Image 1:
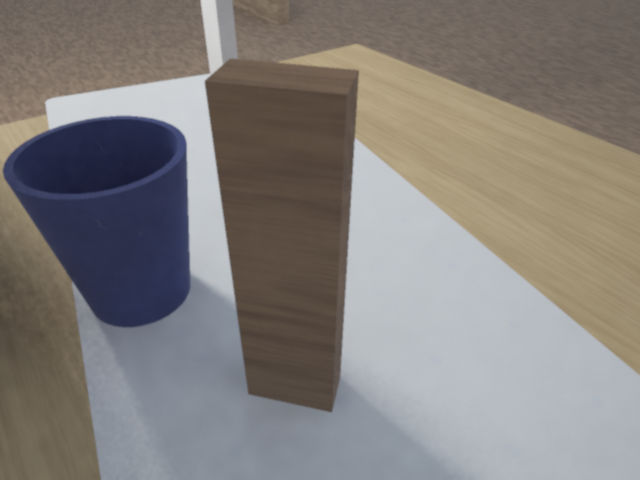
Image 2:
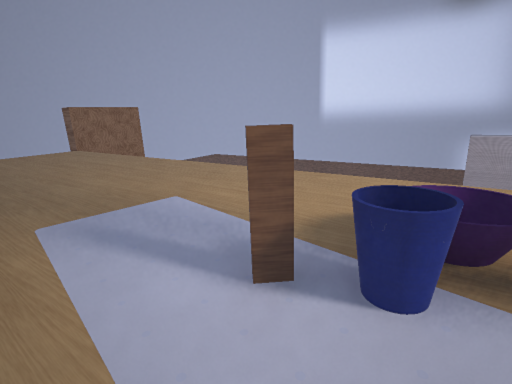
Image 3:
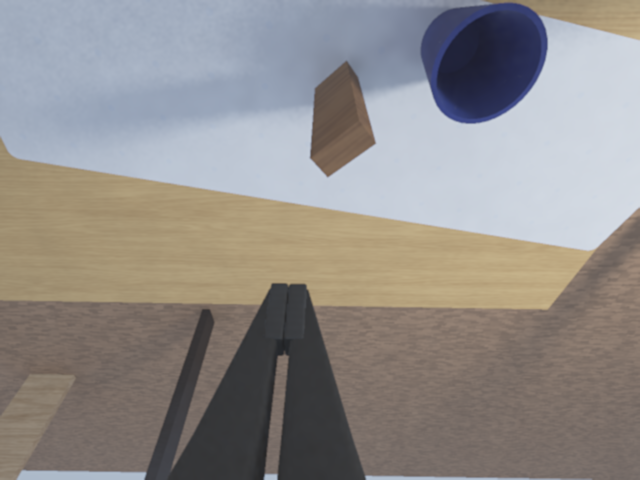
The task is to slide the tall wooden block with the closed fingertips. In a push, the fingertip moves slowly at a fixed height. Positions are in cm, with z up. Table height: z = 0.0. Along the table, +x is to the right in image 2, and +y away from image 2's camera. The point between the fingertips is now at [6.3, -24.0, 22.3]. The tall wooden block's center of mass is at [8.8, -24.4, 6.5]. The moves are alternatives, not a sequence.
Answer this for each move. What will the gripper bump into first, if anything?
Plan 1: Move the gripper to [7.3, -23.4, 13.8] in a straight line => Nothing
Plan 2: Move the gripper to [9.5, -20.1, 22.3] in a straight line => Nothing
